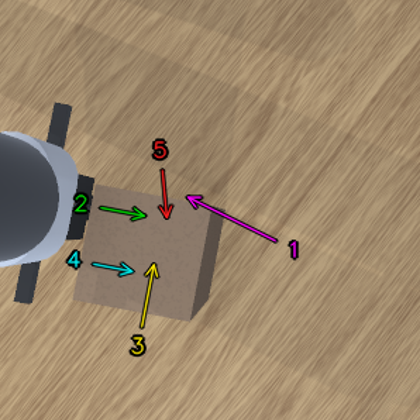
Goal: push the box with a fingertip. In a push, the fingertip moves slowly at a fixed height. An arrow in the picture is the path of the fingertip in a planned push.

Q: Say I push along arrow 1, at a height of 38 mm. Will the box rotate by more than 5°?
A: Yes.
